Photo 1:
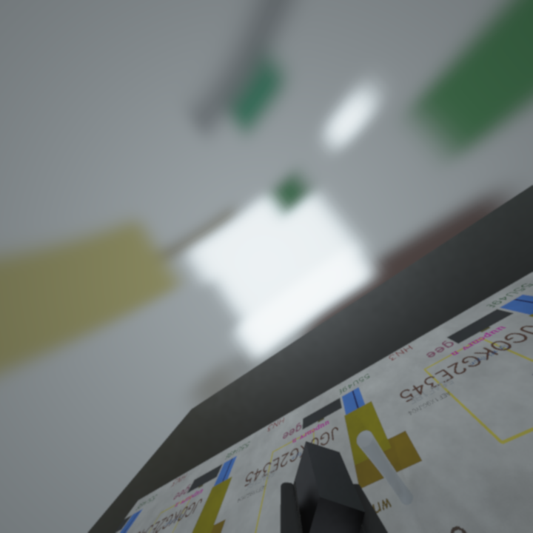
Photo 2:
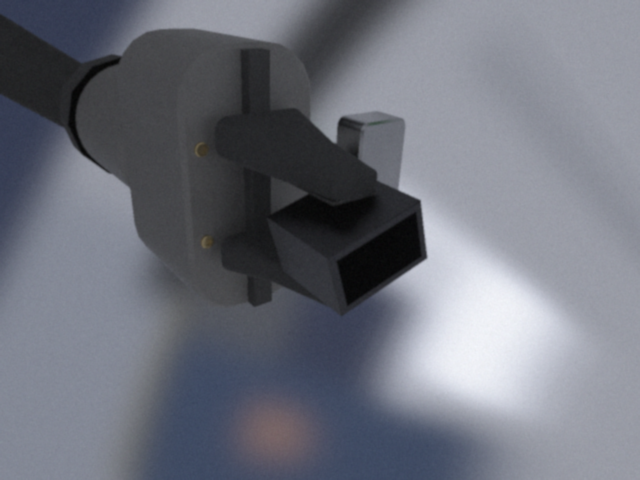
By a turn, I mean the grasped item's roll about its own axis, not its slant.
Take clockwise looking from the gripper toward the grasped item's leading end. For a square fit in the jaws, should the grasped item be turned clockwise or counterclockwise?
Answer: Counterclockwise
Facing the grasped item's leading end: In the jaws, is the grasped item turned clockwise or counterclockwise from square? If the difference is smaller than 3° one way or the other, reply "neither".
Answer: Counterclockwise
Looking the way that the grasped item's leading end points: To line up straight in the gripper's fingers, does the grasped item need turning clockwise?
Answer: No
